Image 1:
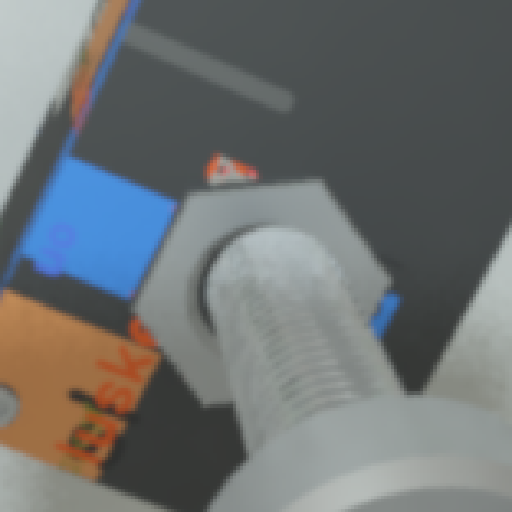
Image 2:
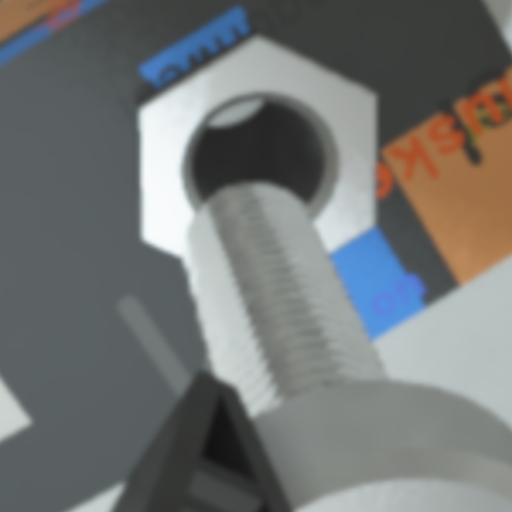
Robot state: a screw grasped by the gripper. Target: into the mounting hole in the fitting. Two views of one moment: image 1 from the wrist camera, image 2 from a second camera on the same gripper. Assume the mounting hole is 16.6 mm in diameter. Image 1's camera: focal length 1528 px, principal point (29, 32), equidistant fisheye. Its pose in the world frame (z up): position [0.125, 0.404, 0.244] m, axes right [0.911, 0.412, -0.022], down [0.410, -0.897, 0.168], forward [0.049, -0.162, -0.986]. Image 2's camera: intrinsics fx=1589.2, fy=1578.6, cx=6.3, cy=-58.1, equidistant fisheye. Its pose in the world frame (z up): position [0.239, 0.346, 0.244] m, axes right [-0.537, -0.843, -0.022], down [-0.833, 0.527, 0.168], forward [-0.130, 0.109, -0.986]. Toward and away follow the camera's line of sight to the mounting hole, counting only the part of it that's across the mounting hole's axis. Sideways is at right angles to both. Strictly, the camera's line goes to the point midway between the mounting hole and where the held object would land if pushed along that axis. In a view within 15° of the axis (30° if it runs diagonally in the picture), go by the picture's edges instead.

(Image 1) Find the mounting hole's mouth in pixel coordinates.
(263, 296)
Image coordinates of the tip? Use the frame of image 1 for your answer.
(273, 286)
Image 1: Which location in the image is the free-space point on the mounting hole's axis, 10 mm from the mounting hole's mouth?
(273, 324)
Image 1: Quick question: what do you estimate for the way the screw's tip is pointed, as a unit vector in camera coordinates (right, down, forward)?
[0.02, -0.17, 0.99]
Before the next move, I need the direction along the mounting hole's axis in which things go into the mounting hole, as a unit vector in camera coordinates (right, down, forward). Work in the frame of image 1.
[0.02, -0.17, 0.99]
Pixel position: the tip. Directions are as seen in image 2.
(249, 245)
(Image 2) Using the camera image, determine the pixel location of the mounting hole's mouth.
(260, 169)
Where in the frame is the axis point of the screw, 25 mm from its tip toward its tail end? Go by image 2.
(280, 332)
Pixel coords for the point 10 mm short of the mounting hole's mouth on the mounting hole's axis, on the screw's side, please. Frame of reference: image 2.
(271, 195)
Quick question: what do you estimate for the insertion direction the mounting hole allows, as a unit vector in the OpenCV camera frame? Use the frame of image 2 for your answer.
[0.02, -0.17, 0.99]
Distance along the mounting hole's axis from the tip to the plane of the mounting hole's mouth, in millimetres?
12 mm
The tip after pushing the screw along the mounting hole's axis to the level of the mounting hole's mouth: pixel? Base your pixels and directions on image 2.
(236, 209)
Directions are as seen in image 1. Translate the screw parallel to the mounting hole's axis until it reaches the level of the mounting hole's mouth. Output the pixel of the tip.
(260, 254)
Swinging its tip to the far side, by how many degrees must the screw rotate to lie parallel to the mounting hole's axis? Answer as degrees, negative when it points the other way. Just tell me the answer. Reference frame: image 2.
0
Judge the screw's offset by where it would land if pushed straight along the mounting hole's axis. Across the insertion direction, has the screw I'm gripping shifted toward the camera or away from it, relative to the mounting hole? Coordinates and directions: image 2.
It has shifted away from the camera.
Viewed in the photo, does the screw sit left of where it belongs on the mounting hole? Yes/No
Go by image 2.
Yes
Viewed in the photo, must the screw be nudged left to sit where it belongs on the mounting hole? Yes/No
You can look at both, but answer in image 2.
No
